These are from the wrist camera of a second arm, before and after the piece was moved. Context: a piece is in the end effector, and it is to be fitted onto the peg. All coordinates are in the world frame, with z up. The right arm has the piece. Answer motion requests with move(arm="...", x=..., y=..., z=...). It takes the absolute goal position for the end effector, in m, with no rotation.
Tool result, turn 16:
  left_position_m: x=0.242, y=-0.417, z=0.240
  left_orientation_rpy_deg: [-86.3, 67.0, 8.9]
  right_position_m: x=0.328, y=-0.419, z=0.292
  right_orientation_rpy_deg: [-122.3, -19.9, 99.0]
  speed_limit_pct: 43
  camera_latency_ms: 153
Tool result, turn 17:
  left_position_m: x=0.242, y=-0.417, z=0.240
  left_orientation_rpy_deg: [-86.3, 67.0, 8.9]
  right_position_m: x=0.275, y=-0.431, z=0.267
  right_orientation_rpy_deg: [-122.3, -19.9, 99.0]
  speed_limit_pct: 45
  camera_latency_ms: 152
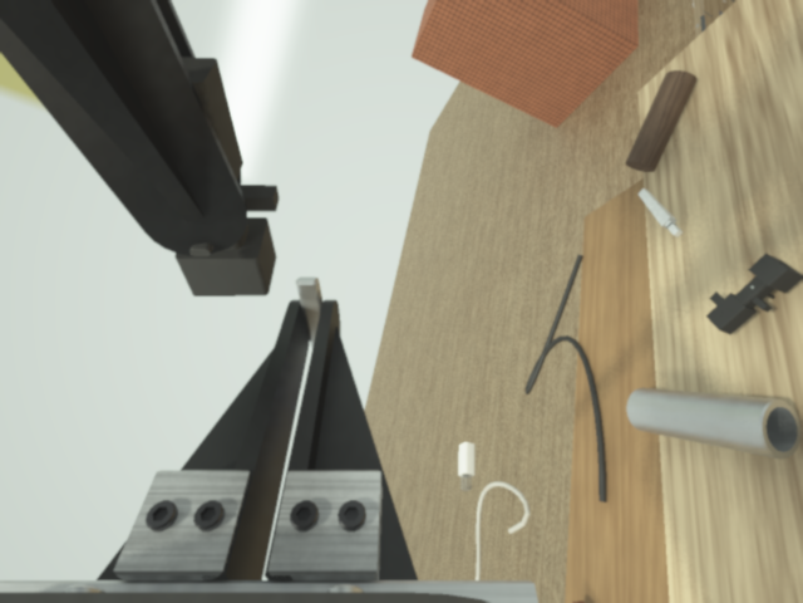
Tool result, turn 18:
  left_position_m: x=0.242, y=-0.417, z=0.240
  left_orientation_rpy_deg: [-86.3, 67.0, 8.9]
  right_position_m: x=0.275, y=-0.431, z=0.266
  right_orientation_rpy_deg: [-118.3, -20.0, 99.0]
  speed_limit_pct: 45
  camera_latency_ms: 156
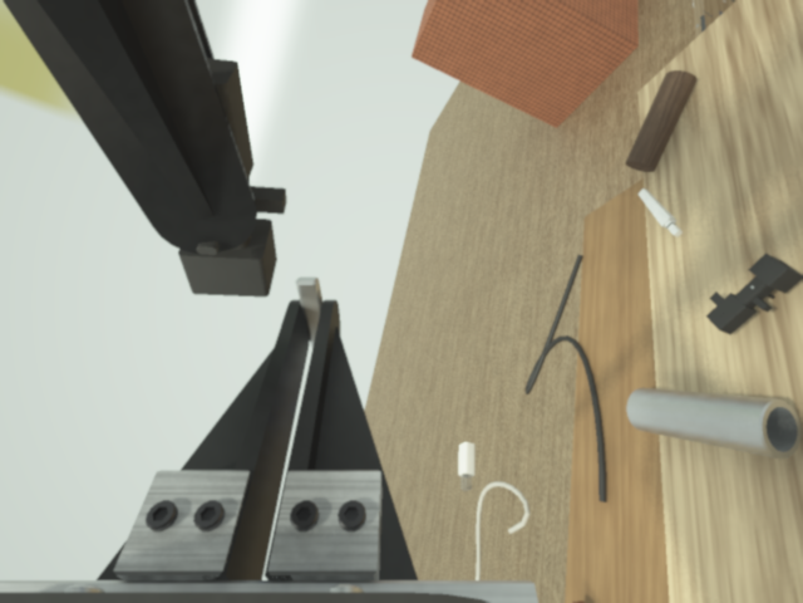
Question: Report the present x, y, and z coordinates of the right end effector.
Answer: x=0.275, y=-0.431, z=0.266
